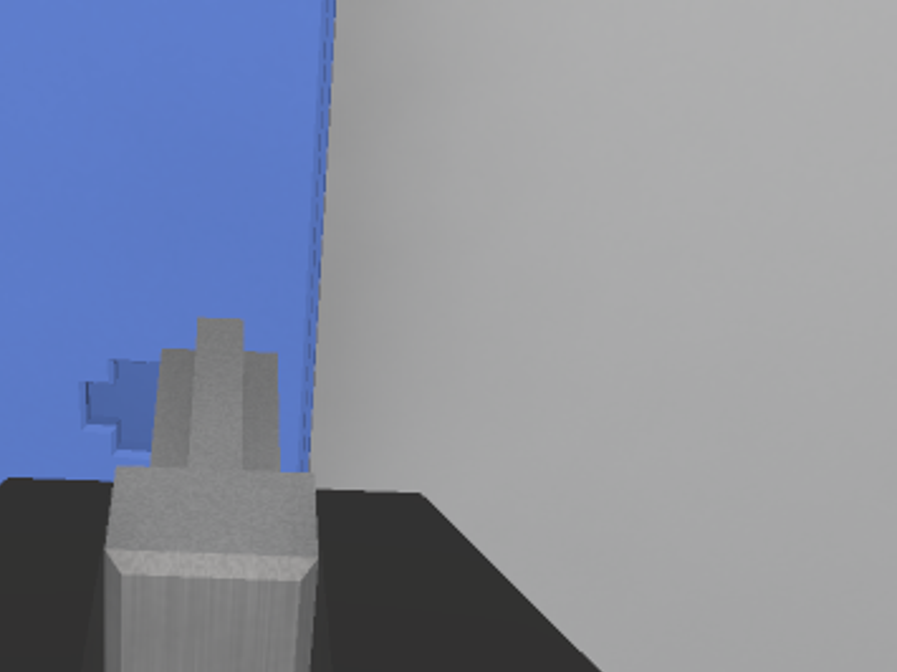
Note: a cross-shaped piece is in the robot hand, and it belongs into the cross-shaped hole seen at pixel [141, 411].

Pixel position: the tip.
(218, 368)
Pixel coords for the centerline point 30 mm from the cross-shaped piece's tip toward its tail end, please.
(210, 593)
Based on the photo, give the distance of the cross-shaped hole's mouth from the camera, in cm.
15.2 cm
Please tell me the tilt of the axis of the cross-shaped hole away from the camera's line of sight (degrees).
40 degrees
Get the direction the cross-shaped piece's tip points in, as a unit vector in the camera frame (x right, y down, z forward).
[0.03, -0.56, 0.83]
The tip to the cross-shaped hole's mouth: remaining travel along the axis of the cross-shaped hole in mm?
12.8 mm
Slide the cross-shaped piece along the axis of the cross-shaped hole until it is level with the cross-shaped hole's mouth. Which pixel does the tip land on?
(238, 272)
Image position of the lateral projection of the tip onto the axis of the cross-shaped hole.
(117, 508)
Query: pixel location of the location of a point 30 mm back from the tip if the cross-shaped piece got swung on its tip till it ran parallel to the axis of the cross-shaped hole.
(160, 656)
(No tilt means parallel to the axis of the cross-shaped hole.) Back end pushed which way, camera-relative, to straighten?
Away from the camera.
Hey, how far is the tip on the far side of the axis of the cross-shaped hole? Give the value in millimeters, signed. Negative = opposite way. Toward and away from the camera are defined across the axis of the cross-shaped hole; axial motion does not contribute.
-16.5
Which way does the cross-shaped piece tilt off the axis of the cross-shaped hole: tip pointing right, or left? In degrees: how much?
left, 4 degrees
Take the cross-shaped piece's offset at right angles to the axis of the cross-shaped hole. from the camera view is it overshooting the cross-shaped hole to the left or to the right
to the right
